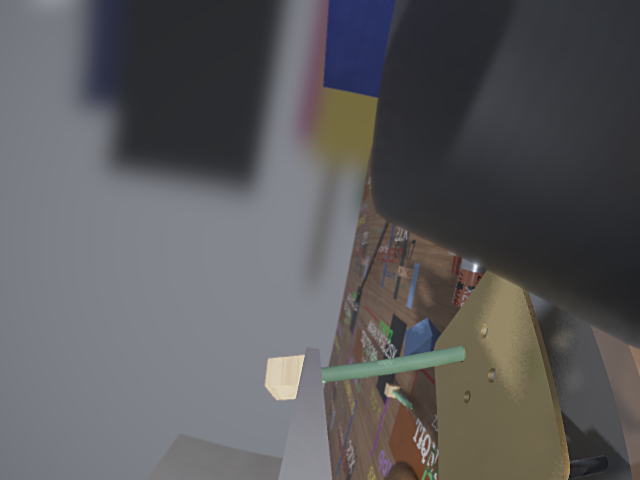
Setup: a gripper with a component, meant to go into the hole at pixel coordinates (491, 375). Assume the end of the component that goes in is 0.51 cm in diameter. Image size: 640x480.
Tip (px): (464, 352)
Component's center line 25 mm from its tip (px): (389, 366)
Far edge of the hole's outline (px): (488, 374)
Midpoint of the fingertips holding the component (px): (308, 371)
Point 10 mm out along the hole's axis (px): (467, 373)
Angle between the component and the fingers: 93 degrees
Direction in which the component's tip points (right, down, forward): [0.97, -0.18, -0.17]
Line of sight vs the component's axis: 79 degrees
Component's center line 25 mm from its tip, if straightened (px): (392, 343)
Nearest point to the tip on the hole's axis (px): (459, 372)
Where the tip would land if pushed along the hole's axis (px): (496, 355)
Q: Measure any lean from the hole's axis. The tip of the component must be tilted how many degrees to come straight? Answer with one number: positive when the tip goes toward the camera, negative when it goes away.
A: -16°
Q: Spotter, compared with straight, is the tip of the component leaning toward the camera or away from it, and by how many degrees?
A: Toward the camera, 16°
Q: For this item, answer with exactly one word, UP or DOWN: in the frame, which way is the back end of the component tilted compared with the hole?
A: DOWN
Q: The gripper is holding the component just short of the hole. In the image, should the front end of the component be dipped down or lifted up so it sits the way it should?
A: down
